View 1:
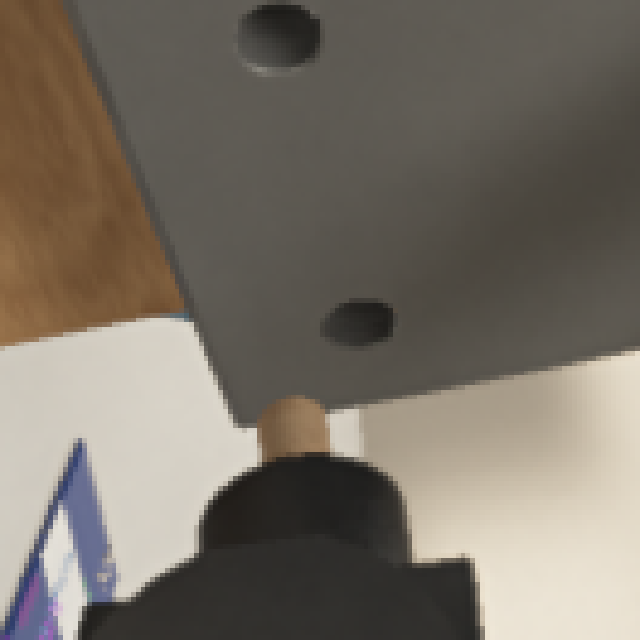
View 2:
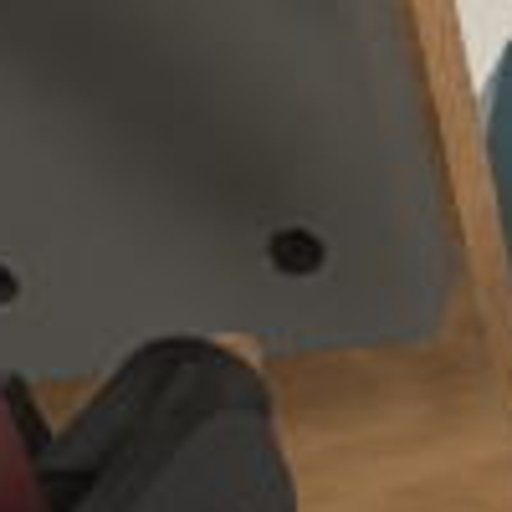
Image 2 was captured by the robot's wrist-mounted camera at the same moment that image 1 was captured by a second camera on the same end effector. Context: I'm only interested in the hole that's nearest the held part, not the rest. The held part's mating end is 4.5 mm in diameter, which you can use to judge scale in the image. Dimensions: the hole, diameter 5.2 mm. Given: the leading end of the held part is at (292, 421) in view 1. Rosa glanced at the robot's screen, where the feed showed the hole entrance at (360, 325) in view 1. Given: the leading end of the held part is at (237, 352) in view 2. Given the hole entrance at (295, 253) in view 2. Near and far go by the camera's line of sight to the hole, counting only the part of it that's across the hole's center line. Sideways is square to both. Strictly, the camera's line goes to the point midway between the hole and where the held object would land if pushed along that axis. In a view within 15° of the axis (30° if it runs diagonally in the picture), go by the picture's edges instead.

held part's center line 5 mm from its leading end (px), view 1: (299, 490)
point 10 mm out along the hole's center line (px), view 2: (263, 308)
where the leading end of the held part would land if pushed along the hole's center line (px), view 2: (267, 301)
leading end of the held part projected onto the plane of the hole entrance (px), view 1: (285, 305)
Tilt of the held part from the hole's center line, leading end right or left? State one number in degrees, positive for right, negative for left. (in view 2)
7
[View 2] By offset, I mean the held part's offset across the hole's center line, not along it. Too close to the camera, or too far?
Too far.
